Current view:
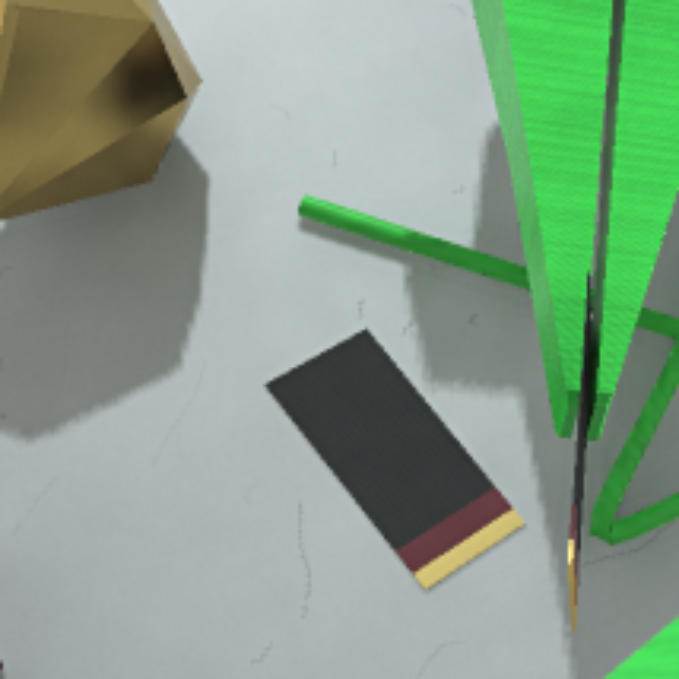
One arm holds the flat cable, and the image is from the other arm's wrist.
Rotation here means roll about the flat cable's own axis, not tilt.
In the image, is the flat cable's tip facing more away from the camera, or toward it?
Toward

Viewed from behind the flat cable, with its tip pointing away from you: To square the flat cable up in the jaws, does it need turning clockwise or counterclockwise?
Counterclockwise

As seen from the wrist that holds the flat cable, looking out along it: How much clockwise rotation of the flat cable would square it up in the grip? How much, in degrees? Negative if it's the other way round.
-9

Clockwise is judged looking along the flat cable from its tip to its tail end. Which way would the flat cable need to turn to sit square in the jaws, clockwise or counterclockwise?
Clockwise

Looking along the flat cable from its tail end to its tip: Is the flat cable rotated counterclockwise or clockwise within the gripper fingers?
Clockwise
